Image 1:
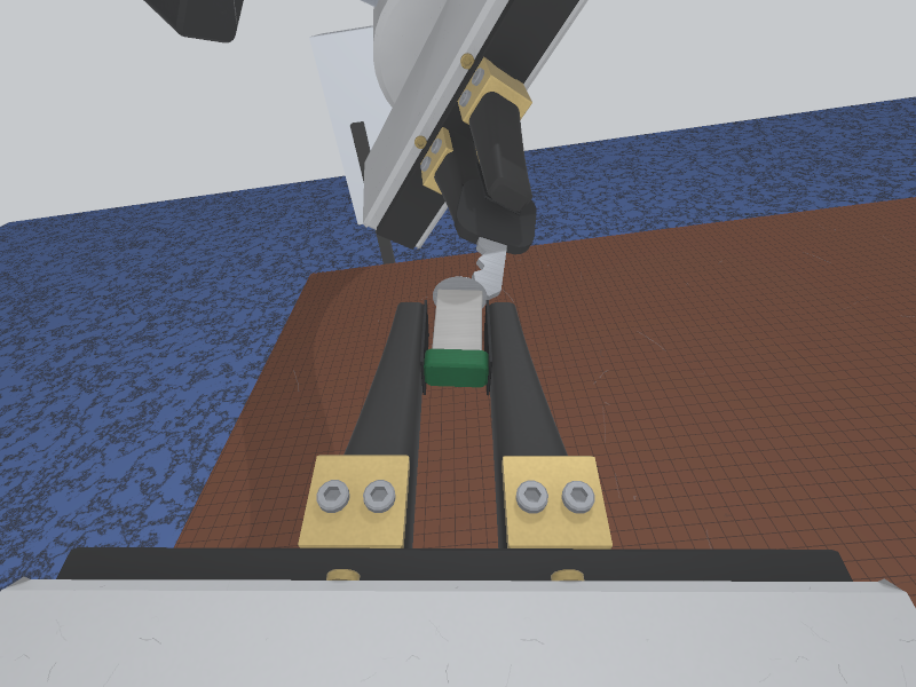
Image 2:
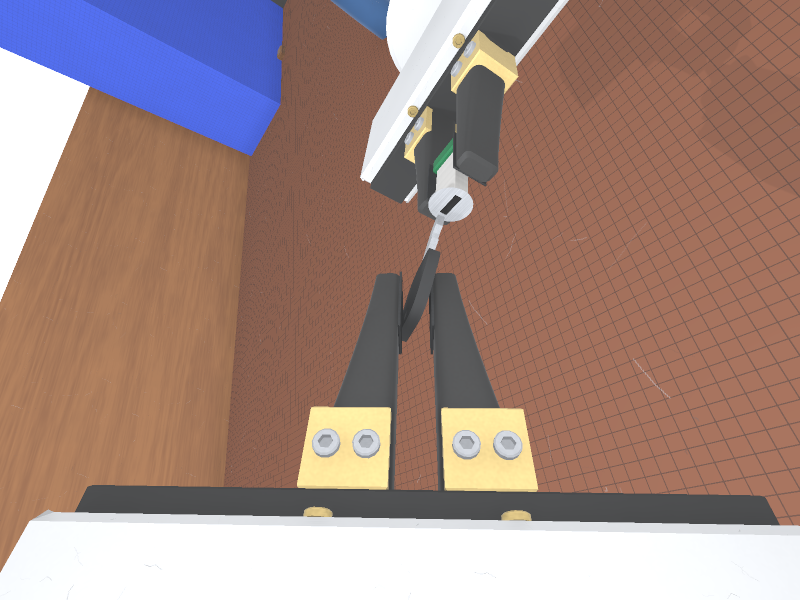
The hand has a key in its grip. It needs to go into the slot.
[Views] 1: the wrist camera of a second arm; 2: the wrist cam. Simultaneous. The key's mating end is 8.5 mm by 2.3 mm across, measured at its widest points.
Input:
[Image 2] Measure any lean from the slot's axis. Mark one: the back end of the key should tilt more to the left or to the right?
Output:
right
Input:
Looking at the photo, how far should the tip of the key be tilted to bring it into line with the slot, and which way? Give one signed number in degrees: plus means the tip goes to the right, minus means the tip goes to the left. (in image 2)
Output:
-9°
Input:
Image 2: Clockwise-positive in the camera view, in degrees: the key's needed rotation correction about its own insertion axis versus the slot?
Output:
16°
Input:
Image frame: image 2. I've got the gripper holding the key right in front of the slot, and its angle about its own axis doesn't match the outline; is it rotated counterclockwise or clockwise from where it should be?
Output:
It's rotated 16° counterclockwise from where it should be.
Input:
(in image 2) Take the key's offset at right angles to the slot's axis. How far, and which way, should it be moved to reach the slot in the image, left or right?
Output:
3 mm right
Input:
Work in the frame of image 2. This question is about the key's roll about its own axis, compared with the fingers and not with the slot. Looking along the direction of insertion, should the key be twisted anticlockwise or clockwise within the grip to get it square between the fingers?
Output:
anticlockwise
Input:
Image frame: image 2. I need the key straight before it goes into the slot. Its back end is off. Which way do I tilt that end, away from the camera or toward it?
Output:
Toward the camera.
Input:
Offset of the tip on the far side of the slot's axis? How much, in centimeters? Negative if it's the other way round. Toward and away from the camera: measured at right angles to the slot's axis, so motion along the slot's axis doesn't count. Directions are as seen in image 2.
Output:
0.5
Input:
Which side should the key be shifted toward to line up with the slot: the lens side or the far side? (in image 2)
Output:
the lens side
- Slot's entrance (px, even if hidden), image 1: [459, 297]
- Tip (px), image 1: [483, 297]
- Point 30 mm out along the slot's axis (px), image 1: [463, 229]
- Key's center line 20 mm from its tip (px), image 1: [491, 244]
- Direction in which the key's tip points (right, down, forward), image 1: [-0.15, 0.82, -0.56]
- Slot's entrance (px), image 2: [450, 205]
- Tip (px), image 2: [440, 218]
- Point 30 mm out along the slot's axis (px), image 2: [447, 277]
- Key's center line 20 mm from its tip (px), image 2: [426, 264]
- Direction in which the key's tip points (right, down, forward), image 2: [0.26, -0.81, 0.52]
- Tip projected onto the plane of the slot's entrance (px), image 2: [440, 216]
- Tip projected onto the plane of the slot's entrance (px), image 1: [483, 298]
